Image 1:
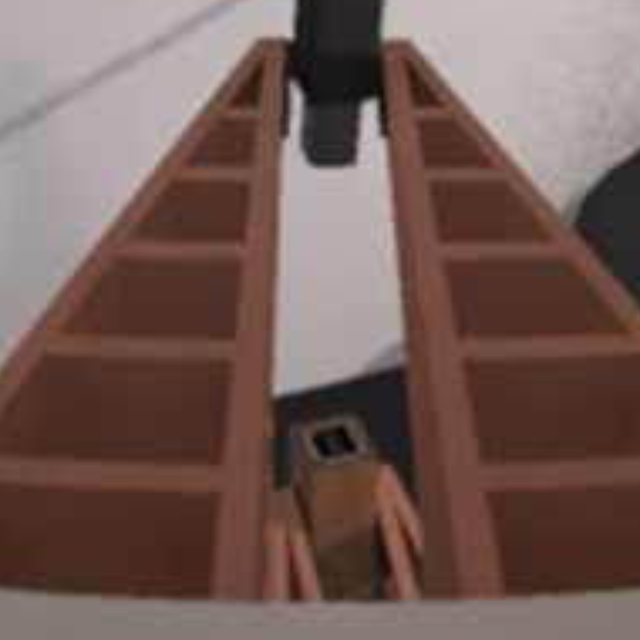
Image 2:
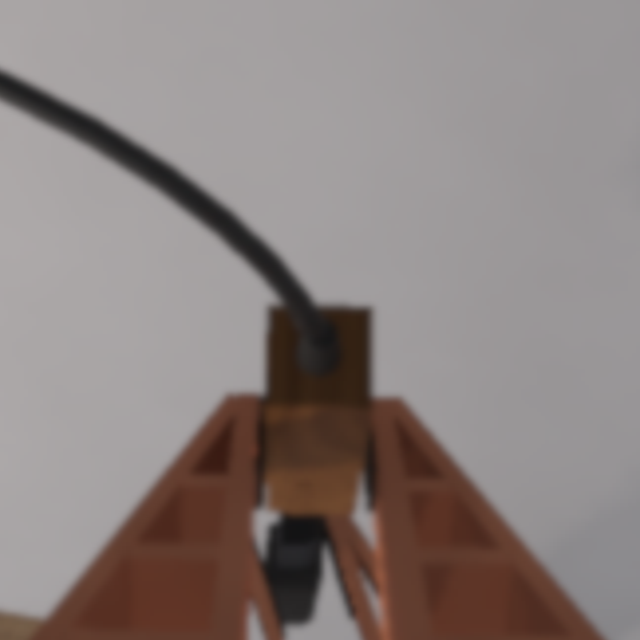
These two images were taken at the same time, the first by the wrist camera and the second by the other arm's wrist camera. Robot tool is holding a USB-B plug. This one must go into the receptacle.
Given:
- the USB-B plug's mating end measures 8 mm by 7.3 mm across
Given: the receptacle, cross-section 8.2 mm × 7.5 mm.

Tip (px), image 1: (326,155)
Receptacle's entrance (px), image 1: (333,442)
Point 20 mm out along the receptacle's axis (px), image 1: (335,356)
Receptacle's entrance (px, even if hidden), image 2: (311,470)
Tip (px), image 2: (299,525)
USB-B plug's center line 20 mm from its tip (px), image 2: (293,562)
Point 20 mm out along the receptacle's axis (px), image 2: (308,513)
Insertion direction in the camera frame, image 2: [0.03, -0.38, -0.92]
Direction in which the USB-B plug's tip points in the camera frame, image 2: [0.07, -0.43, -0.90]
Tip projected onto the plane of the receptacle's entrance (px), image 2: (305,414)
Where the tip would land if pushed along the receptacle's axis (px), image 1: (323,410)
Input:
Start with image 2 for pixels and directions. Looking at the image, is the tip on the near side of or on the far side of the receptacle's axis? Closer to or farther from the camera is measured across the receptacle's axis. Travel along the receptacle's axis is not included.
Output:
Far side
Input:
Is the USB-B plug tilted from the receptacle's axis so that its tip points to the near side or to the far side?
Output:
Far side
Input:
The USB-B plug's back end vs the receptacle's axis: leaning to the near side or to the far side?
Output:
Near side
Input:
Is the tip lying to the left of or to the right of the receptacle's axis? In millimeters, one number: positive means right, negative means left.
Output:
-1.3
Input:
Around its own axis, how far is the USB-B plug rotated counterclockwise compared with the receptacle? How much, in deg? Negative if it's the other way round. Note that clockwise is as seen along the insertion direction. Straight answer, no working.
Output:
-1
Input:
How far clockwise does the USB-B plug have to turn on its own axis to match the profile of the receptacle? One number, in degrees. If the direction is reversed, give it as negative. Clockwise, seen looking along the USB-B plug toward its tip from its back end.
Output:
-1
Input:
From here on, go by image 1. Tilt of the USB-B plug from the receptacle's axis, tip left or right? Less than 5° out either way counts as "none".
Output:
none
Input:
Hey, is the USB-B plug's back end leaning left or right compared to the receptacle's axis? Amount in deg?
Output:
Right, 3°
